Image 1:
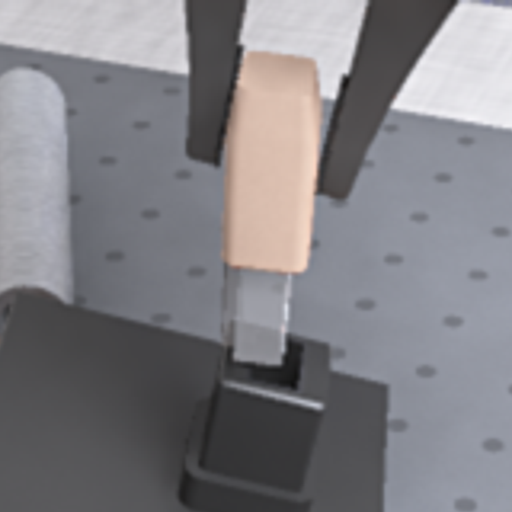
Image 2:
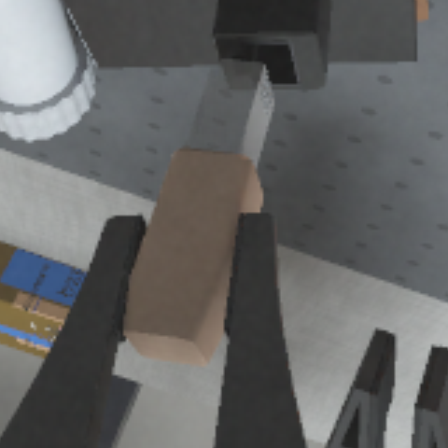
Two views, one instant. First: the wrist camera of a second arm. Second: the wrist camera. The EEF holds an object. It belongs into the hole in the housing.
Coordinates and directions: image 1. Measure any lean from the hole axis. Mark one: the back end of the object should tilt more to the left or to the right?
right
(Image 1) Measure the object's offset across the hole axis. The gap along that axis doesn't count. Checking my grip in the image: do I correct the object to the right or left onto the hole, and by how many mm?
Right, 3.0 mm
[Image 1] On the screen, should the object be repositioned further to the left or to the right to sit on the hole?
It should be repositioned further to the right.
